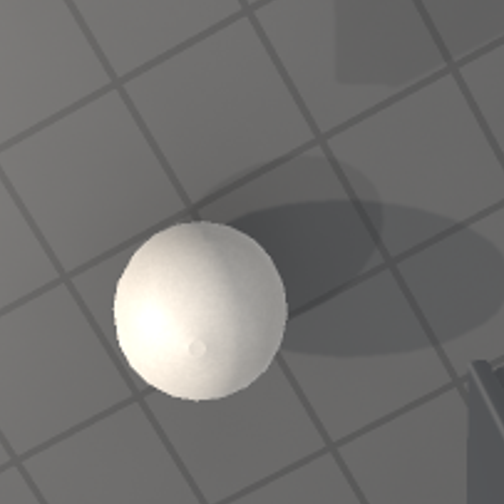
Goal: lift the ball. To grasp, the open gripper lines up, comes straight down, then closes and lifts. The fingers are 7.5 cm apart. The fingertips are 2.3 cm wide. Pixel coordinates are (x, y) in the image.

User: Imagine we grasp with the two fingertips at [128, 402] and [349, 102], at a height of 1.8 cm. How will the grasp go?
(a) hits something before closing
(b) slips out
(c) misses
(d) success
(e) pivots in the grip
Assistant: d
